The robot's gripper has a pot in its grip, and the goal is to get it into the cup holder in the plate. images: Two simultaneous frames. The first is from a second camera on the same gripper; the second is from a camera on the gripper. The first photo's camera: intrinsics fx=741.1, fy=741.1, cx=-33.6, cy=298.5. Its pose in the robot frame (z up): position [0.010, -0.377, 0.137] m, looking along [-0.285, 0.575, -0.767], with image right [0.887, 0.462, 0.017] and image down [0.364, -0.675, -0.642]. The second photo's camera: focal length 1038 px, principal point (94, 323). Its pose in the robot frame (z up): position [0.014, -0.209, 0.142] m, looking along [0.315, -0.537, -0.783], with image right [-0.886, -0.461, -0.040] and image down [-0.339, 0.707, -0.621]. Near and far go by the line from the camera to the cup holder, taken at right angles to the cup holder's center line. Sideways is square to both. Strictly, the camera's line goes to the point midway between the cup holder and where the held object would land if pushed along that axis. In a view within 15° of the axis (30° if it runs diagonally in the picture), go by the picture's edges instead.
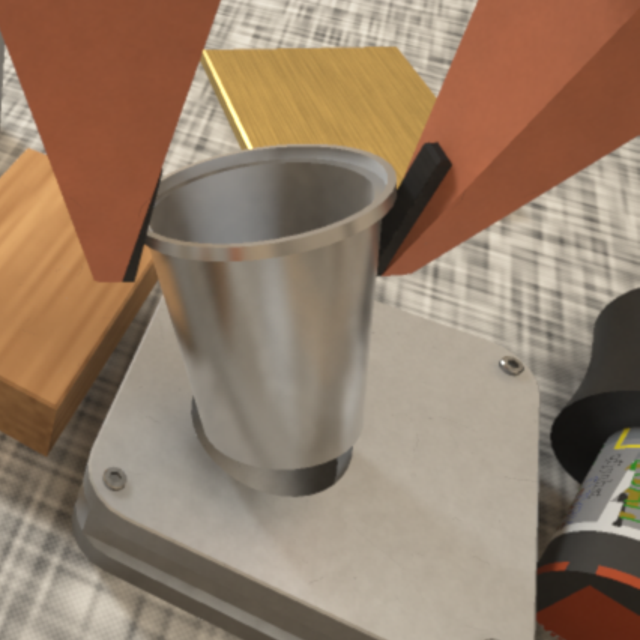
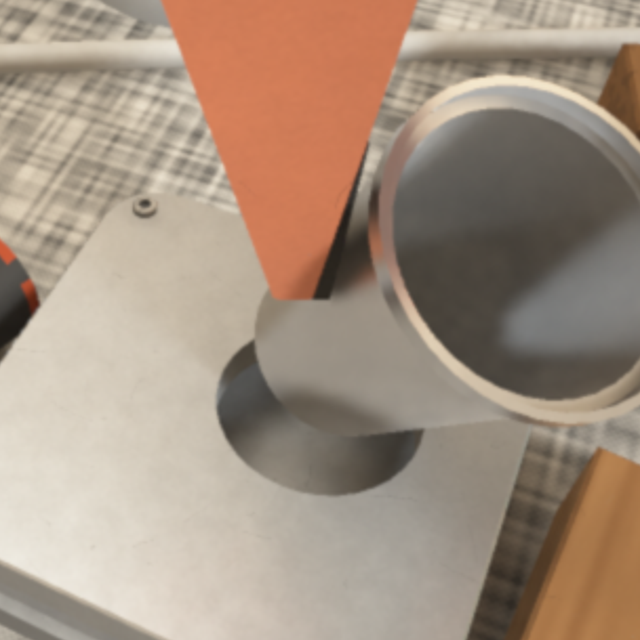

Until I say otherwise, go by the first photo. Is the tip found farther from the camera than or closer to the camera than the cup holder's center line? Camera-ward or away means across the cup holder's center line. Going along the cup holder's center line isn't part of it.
closer
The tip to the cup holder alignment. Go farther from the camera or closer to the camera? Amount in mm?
farther, 5 mm
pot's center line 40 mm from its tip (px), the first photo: (254, 196)
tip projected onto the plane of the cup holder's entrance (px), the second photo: (332, 380)
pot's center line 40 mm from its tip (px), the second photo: (538, 245)
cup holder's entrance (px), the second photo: (319, 405)
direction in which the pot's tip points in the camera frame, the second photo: [-0.25, 0.26, 0.93]
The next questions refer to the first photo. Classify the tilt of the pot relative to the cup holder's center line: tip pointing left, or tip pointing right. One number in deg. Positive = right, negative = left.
27.6
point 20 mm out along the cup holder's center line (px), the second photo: (340, 312)
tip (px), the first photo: (279, 418)
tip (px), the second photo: (341, 344)
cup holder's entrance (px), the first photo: (270, 423)
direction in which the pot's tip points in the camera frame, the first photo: [0.27, 0.86, 0.44]
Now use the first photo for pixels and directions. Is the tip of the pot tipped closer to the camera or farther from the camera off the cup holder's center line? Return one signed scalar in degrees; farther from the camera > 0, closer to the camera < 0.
-6.9
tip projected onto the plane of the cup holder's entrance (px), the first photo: (263, 443)
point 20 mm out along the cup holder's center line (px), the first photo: (312, 358)
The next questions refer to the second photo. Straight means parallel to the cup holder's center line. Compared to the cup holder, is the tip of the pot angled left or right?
Left.
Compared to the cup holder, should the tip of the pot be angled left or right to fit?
Right.
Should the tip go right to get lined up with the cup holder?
no
